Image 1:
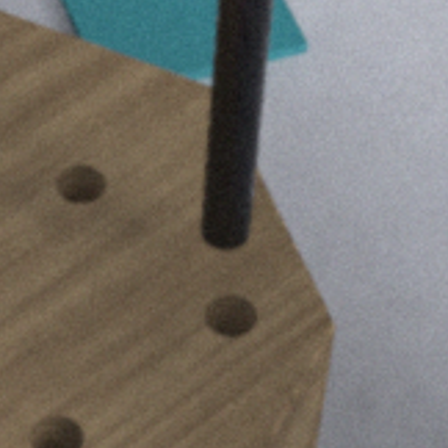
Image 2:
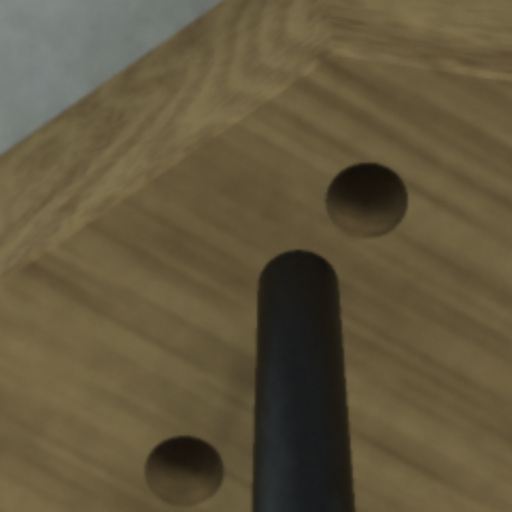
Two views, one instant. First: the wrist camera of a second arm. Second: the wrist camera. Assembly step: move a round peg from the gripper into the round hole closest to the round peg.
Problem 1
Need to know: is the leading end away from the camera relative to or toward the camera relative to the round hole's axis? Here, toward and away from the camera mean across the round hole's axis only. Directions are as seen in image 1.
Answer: Away

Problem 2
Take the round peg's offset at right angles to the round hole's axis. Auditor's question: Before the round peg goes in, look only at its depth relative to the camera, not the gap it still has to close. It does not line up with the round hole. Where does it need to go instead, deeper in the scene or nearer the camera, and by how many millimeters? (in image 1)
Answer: Nearer the camera, 5.9 mm

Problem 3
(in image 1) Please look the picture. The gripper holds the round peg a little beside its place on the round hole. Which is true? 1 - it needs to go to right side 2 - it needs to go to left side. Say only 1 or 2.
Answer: 1

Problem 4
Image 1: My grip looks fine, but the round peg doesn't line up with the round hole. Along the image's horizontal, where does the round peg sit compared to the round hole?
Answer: To the left of it.
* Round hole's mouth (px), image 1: (230, 315)
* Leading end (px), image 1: (225, 231)
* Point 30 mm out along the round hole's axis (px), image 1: (246, 150)
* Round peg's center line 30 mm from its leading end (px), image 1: (240, 55)
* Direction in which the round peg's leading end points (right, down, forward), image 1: [0.03, 0.56, 0.83]
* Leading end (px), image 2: (298, 287)
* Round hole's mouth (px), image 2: (366, 200)
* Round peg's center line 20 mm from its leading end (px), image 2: (302, 445)
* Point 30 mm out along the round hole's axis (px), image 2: (392, 416)
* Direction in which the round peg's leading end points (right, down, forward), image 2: [-0.02, -0.22, 0.98]
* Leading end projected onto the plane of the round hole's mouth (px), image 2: (297, 233)
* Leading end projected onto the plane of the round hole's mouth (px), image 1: (221, 277)
